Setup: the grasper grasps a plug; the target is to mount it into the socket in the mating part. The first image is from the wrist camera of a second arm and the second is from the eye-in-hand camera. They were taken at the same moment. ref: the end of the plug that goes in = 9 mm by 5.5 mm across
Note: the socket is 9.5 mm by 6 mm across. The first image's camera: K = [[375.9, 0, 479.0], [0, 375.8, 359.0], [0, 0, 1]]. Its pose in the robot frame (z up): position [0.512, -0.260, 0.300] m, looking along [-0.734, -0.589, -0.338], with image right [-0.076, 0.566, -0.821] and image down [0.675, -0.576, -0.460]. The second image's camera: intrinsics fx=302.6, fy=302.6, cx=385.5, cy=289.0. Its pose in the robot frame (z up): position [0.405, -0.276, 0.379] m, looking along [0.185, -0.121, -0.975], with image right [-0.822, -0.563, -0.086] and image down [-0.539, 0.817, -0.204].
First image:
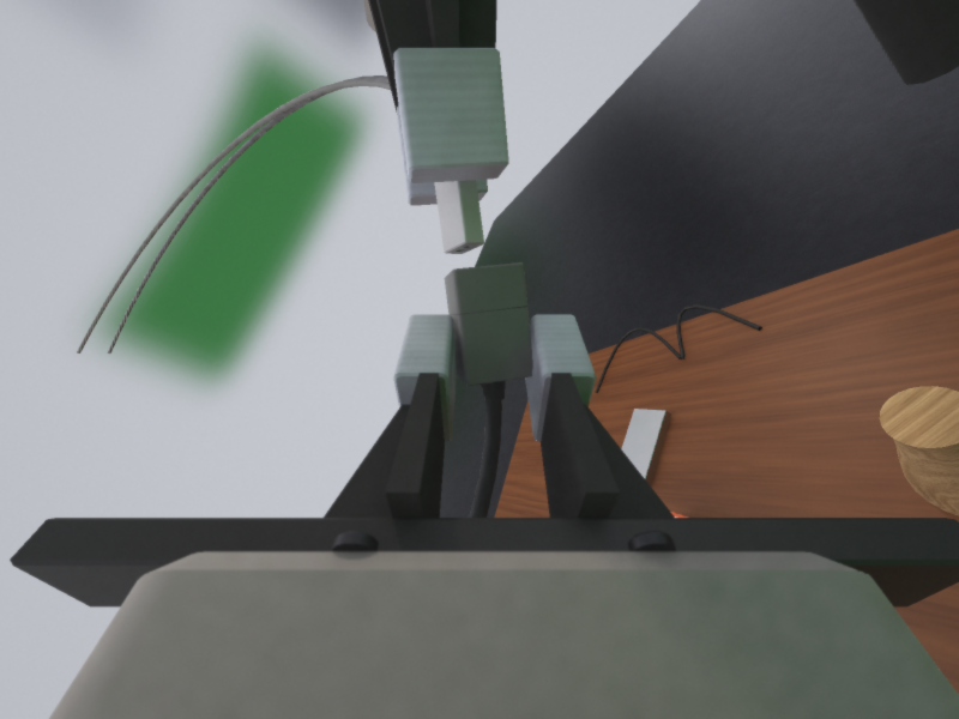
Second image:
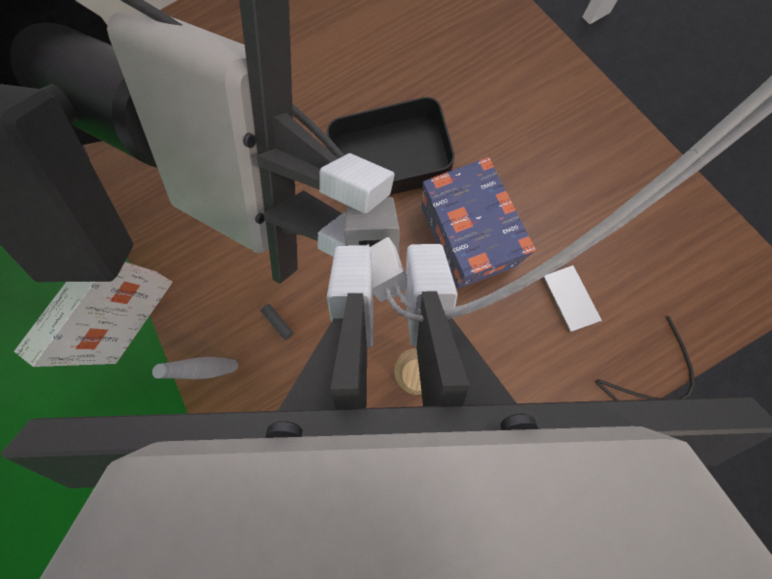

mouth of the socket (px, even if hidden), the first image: x=480, y=270
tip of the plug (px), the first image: x=463, y=248
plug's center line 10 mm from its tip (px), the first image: x=458, y=204
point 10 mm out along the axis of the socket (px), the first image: x=475, y=224
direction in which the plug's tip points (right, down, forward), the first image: [0.13, 0.99, 0.05]
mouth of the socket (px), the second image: x=372, y=247
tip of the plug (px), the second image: x=380, y=248
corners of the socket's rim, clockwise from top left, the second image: x=358, y=240, x=386, y=239, x=386, y=254, x=359, y=255
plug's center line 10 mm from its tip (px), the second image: x=385, y=266
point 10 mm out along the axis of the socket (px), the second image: x=373, y=264
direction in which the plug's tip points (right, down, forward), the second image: [-0.17, -0.65, 0.74]
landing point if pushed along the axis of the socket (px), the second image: x=379, y=240
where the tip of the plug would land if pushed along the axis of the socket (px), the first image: x=466, y=272

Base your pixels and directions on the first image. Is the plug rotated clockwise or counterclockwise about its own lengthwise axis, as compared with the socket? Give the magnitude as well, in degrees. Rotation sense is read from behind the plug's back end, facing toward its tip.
29.1 degrees counterclockwise

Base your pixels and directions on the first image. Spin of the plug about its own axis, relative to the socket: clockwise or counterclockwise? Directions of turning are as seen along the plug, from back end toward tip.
counterclockwise

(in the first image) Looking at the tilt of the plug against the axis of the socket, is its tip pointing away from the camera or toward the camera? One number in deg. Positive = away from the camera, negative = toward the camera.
-5.8

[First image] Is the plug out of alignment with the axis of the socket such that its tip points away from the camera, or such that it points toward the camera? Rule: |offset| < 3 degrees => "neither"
toward

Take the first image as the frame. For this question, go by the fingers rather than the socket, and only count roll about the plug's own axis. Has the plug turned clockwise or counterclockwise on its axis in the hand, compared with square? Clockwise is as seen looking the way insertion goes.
counterclockwise

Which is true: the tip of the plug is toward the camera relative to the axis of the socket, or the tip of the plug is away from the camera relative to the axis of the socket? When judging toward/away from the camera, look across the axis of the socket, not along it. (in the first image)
away

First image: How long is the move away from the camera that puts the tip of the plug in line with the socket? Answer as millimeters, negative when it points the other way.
-2.0

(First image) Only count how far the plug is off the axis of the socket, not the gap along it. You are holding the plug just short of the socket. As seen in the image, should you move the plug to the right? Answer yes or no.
Yes
